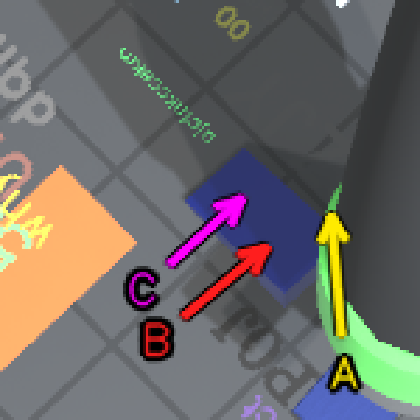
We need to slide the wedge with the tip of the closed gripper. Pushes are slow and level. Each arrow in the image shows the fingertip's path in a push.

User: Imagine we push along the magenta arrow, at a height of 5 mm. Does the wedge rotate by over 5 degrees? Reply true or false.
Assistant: true
